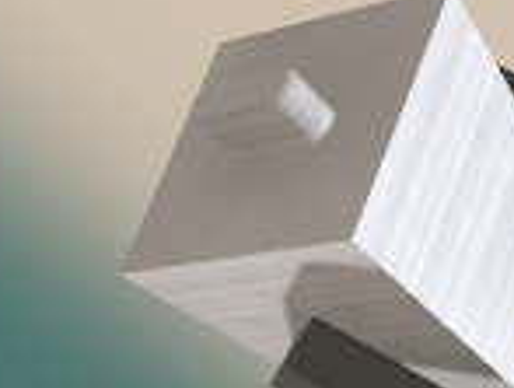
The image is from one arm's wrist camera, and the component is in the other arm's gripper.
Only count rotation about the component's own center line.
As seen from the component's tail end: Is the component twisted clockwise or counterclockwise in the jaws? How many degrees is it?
11° clockwise
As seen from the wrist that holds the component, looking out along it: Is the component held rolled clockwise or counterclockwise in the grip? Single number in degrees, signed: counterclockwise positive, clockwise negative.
-11
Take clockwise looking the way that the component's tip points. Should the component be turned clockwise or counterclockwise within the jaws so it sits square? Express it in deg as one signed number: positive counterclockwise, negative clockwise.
11
